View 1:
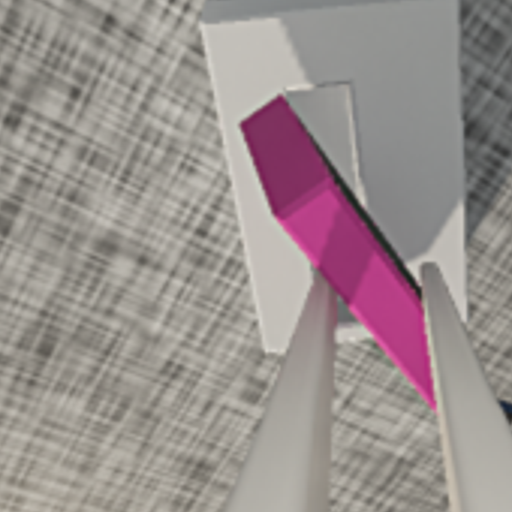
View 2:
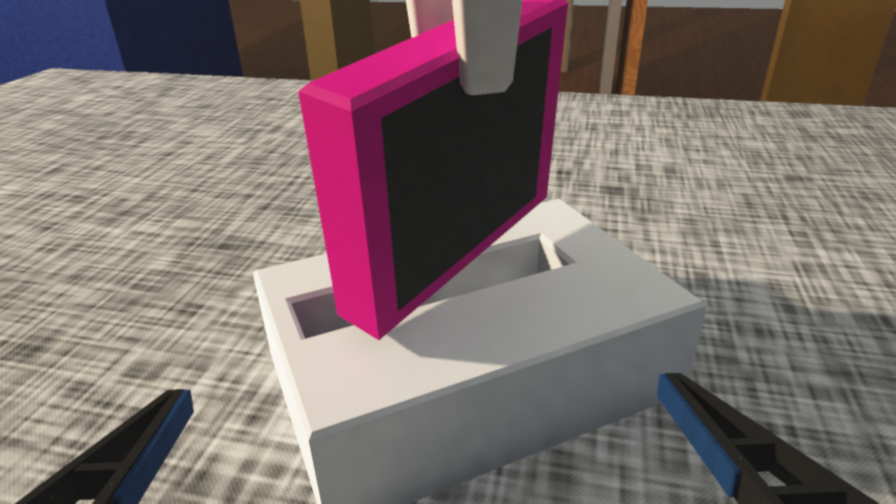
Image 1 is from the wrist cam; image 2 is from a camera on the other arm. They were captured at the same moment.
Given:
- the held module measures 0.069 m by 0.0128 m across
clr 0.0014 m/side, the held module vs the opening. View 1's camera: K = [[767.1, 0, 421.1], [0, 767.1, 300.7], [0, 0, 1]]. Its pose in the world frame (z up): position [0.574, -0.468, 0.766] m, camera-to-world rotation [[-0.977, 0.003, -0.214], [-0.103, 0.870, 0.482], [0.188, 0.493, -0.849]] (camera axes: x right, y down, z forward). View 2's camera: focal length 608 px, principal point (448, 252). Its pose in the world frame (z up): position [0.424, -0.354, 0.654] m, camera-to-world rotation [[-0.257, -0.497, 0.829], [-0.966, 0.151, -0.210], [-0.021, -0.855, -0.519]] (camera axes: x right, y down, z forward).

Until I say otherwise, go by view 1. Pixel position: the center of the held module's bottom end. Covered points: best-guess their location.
(335, 208)
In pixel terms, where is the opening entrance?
(335, 216)
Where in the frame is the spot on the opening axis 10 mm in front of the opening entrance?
(338, 231)
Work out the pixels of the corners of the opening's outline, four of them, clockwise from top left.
(288, 91), (349, 85), (374, 320), (323, 328)
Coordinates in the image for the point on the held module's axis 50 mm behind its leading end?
(387, 303)
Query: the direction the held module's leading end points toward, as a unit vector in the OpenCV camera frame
[-0.31, -0.51, 0.80]
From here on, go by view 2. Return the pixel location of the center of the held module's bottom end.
(454, 253)
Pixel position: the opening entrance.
(436, 279)
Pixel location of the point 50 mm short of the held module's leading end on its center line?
(453, 62)
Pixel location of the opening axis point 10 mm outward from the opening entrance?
(434, 246)
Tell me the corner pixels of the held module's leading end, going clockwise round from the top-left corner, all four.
(346, 318), (510, 189), (540, 201), (379, 338)
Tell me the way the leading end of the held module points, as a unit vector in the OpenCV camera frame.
[0.01, 0.78, 0.63]
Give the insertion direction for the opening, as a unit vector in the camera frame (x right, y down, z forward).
[0.02, 0.85, 0.52]
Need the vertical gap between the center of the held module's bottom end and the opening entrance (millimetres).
6.6 mm
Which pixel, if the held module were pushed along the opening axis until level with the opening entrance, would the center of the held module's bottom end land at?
(454, 274)
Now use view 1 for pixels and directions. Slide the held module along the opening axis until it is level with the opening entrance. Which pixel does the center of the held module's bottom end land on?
(333, 199)
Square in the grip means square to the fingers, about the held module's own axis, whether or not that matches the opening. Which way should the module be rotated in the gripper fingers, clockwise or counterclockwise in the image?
Clockwise
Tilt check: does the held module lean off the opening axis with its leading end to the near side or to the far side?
near side
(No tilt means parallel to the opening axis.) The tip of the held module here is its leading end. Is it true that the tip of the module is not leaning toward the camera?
No
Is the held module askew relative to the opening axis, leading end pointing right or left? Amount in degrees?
left, 7°
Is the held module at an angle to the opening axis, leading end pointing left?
yes
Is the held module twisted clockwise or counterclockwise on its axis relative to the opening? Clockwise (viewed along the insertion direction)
counterclockwise
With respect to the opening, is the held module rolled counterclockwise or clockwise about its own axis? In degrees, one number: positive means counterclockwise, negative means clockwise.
27
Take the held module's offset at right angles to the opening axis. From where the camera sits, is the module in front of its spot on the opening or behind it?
in front
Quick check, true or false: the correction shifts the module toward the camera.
False
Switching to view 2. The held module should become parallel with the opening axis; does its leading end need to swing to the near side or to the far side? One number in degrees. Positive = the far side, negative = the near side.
-8
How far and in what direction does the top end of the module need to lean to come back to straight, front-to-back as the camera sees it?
8° away from the camera
